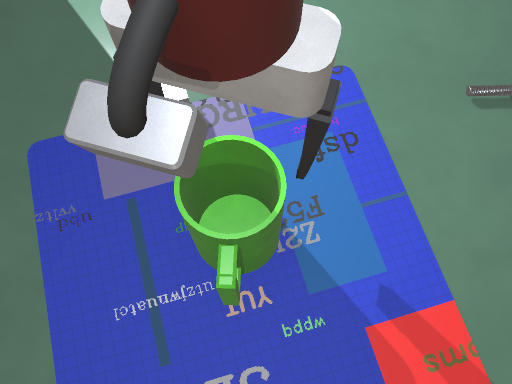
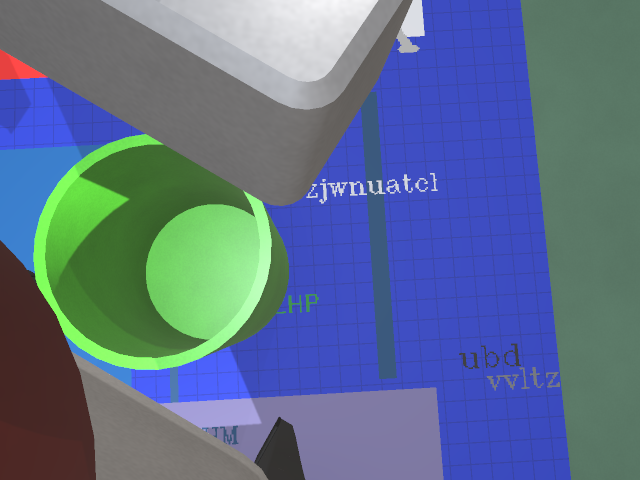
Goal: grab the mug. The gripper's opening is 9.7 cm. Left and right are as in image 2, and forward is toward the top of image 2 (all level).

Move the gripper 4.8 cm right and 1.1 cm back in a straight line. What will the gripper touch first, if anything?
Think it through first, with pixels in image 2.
Path of the gripper's tip: (148, 365) to (286, 396)
Height above the table: 7.3 cm to 7.3 cm
After 1.5 cm, a finger hits the mug at (82, 287).
Answer: The mug
